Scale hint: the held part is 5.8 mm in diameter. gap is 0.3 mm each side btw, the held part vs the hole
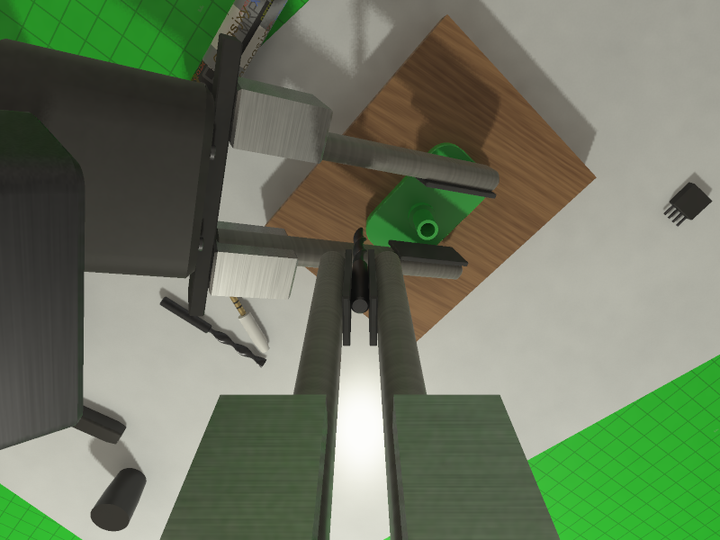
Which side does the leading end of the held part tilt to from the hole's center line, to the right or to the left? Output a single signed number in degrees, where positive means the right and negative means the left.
0
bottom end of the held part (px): (360, 233)
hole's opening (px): (427, 230)
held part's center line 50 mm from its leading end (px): (360, 278)
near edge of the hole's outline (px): (426, 223)
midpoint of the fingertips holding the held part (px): (359, 270)
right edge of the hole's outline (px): (434, 228)
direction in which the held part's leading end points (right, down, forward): [0.00, -0.39, 0.92]
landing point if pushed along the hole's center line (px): (360, 232)
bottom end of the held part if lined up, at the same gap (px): (428, 230)
